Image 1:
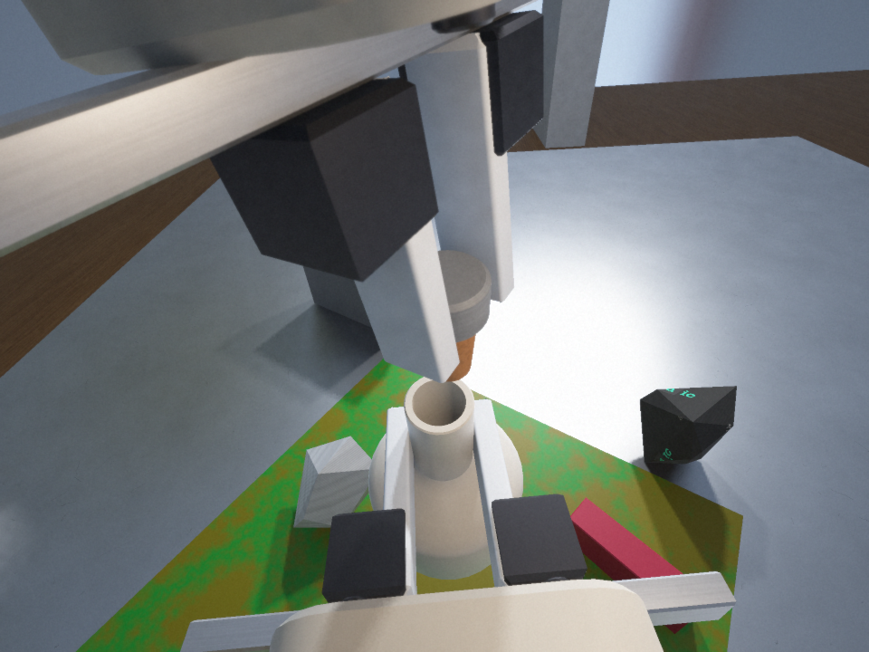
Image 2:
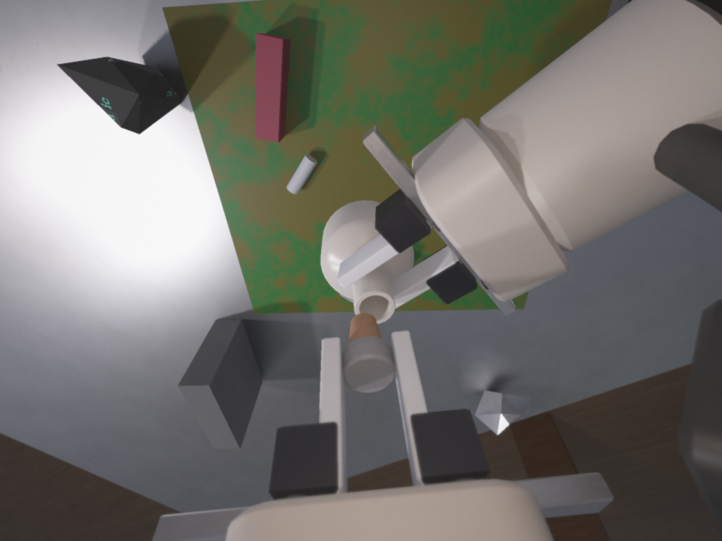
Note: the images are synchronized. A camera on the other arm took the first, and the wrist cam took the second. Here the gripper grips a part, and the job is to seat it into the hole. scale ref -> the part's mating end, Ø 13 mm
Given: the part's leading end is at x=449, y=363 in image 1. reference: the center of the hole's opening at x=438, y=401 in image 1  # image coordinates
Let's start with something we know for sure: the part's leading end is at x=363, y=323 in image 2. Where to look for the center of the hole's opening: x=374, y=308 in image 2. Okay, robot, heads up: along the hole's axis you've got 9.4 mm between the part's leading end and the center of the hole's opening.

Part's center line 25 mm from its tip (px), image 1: x=444, y=286
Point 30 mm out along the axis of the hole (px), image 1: x=431, y=318
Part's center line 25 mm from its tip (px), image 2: x=369, y=370
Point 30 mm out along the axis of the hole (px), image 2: x=382, y=359
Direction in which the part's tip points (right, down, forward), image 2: [-0.07, -0.50, 0.86]
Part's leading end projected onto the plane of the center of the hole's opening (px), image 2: x=362, y=309
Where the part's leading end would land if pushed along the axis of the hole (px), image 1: x=450, y=385
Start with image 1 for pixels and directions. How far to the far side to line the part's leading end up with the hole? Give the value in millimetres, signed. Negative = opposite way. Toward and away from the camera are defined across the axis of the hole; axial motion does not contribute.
-4.5
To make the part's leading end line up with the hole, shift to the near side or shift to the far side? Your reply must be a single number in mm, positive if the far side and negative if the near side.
-4.5
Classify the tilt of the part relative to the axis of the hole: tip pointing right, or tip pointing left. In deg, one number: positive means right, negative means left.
1
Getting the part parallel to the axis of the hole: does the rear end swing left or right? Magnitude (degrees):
Right, 1 deg
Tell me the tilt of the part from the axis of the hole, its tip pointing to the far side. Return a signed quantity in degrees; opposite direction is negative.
0
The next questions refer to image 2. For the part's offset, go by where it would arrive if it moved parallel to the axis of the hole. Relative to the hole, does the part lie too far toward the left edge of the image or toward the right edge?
It lies too far toward the left edge.
